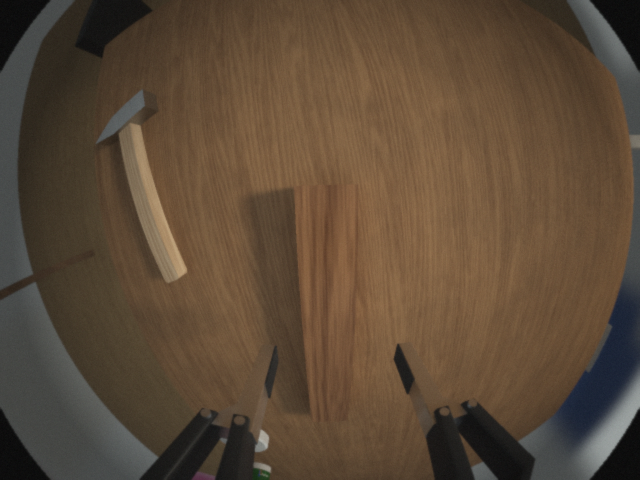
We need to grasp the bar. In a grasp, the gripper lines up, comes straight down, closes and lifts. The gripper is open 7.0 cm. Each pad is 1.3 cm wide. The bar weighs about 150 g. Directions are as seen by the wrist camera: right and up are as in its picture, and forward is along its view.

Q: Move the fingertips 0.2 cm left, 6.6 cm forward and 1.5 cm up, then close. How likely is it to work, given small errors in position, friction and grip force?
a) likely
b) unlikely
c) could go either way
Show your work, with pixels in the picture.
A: Open fingertips: (288, 300) and (370, 300)
Their height above the table: 1.1 cm
Way in: clear.
The fingers overlap it by 1.0 cm from their tips.
Width at the pads: 4.4 cm
Once gripped, the pads press on it head-on.
Weight: about 150 g
Center of mass: (328, 338), 4.1 cm horizontally from the middle of where it's gripped
The pads can hold that.
Answer: a
